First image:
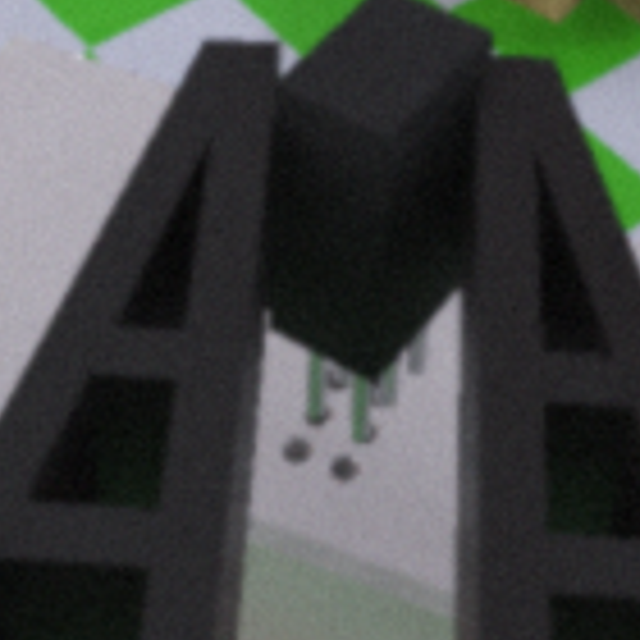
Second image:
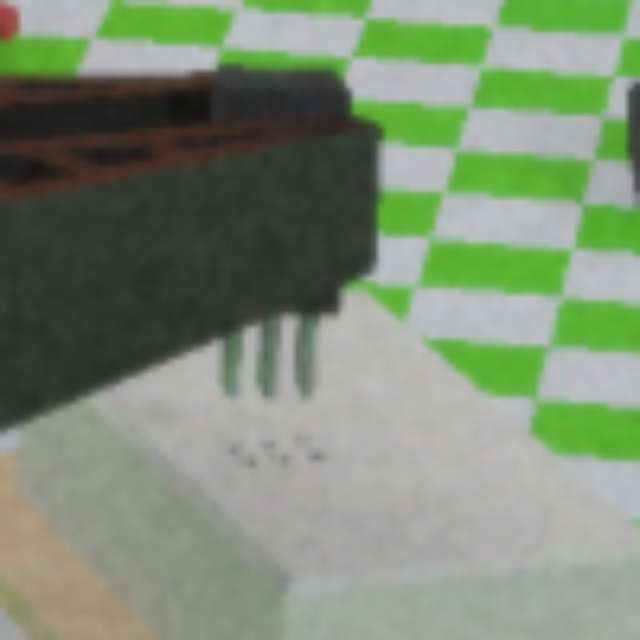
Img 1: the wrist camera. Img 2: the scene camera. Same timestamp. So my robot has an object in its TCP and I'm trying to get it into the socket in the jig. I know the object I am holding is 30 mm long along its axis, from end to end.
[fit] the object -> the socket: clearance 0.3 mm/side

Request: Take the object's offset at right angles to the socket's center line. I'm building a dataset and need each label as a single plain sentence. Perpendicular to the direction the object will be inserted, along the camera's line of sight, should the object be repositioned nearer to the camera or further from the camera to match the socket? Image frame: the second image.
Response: It should be repositioned further from the camera.
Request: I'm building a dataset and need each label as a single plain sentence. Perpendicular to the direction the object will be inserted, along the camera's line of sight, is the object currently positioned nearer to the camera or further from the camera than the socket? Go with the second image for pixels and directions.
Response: It is positioned nearer to the camera.
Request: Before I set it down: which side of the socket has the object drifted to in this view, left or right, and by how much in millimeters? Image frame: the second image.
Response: Left, 1 millimeter
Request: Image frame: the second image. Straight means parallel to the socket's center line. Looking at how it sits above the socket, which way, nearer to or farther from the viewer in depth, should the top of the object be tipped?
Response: Toward the viewer
